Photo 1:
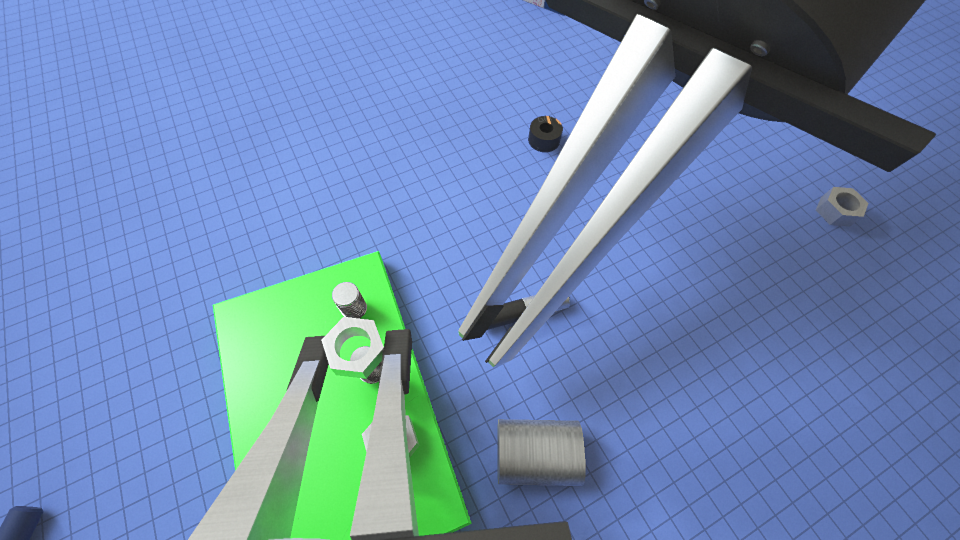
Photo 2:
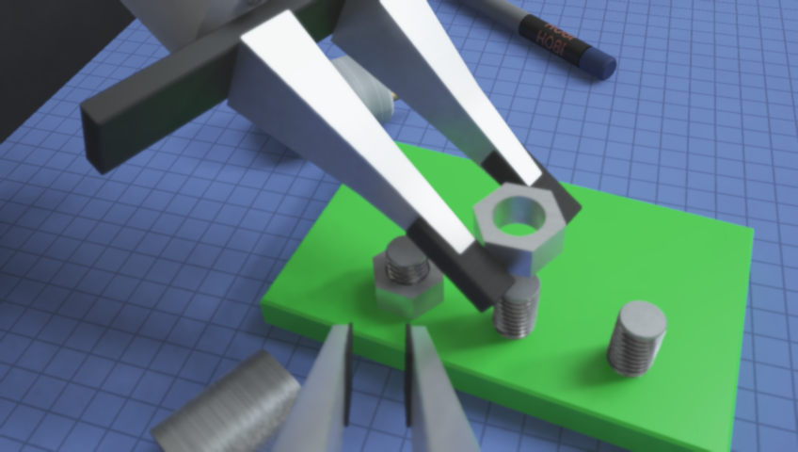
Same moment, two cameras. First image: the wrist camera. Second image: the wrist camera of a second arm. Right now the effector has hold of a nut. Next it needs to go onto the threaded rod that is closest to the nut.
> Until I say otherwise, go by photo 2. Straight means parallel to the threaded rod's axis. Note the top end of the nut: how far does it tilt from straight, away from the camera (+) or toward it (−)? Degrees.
-3°

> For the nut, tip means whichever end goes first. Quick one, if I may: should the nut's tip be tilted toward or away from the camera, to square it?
Toward

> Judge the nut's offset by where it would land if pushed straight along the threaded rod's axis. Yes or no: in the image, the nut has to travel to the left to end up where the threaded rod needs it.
No

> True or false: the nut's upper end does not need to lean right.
false

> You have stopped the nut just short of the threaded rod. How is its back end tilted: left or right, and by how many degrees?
Left, 3°
